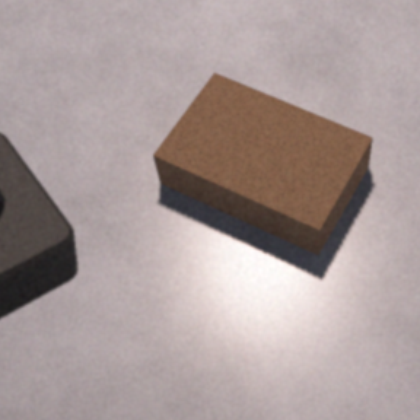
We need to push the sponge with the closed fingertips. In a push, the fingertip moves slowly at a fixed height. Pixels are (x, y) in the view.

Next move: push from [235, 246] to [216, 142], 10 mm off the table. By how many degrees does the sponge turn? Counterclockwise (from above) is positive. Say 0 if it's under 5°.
-34
